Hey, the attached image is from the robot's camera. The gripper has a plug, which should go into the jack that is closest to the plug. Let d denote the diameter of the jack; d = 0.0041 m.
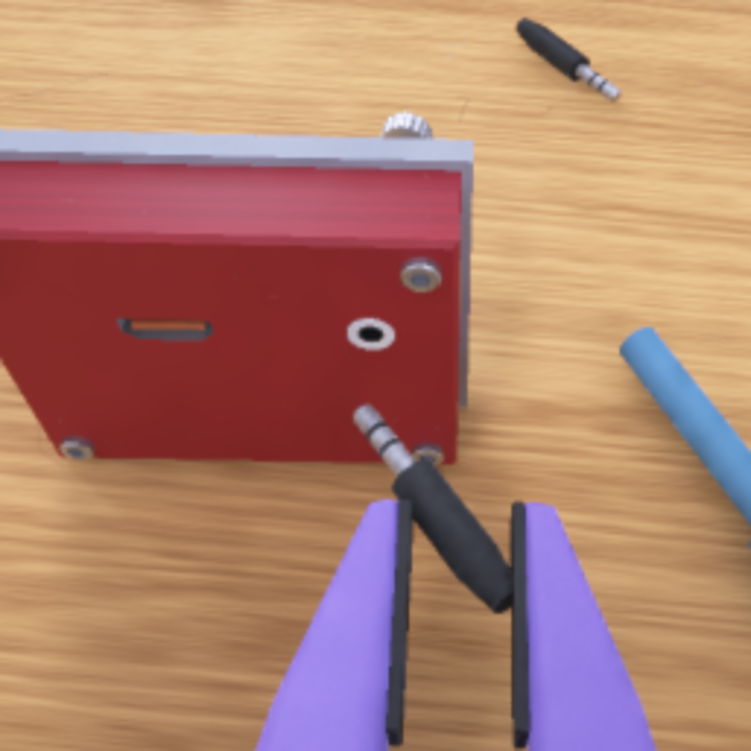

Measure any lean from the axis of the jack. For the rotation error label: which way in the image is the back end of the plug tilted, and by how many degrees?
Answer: Right, 34°
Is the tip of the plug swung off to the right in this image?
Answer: No.
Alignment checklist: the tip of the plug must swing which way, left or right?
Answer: right
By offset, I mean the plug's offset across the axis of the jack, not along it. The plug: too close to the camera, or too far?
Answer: Too close
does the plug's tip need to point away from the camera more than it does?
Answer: no
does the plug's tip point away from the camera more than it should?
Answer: yes
